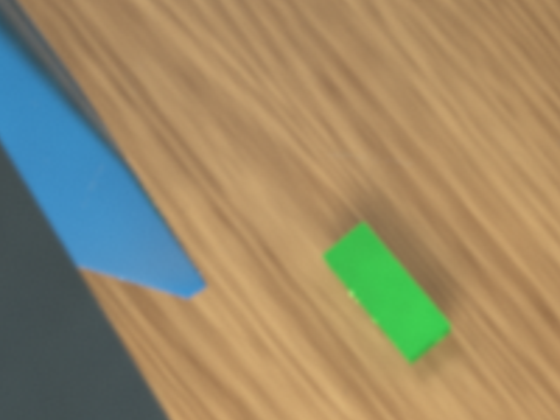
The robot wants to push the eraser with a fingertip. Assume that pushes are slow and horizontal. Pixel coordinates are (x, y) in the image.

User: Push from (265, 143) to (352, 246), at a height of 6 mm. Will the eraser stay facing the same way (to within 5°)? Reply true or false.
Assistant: true
